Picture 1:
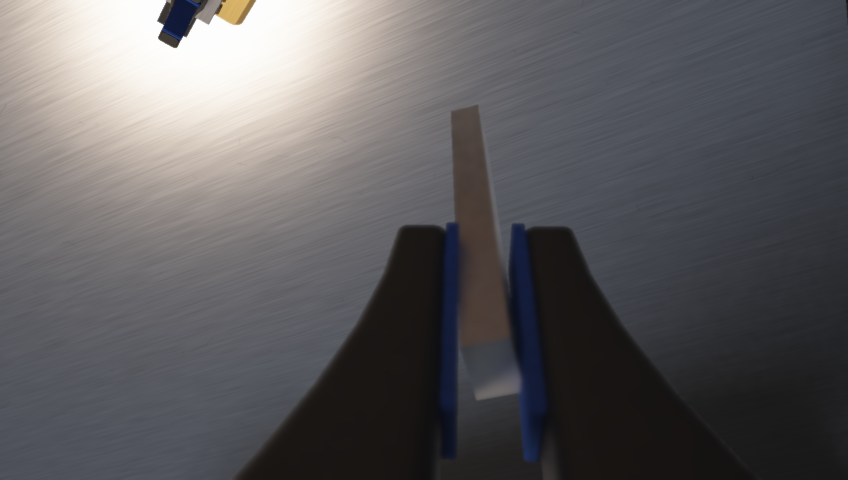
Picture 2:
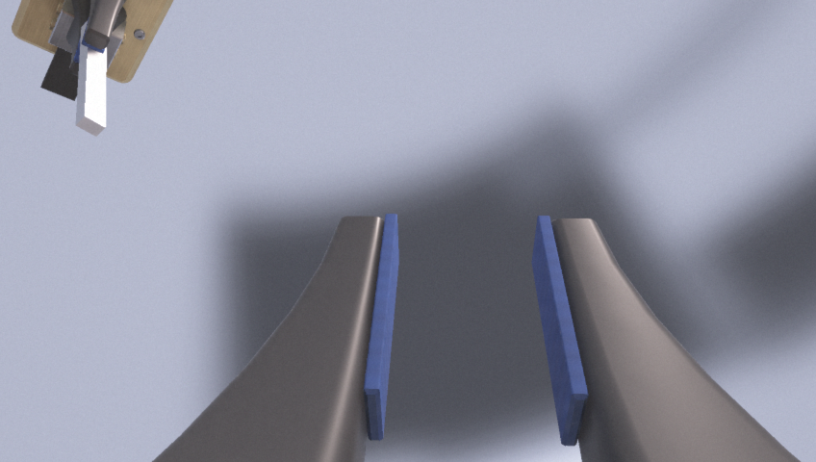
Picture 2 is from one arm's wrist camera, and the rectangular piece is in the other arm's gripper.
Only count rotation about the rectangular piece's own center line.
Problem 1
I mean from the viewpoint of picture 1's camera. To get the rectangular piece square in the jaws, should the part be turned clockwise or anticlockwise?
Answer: clockwise
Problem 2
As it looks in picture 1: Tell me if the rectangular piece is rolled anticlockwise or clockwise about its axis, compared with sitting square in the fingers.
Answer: anticlockwise
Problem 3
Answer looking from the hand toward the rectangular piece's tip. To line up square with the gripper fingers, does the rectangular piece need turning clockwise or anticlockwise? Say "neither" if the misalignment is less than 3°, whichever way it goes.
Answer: clockwise
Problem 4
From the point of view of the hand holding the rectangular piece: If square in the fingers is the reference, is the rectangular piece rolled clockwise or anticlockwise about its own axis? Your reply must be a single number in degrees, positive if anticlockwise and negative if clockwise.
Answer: 14
